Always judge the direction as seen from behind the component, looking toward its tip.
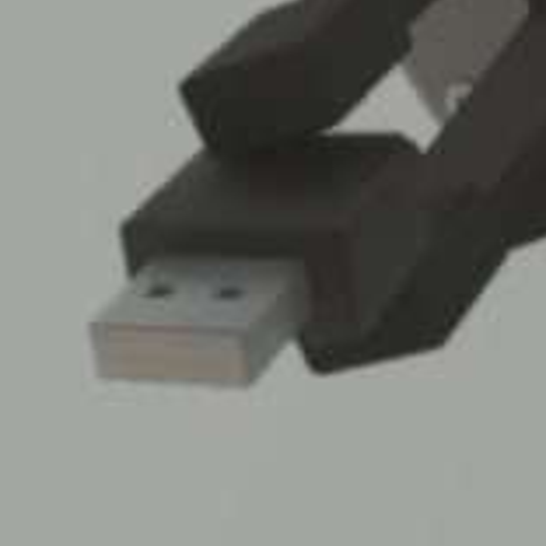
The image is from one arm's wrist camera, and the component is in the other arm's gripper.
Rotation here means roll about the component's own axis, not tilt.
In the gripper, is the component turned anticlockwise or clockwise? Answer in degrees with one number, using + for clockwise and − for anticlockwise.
-16
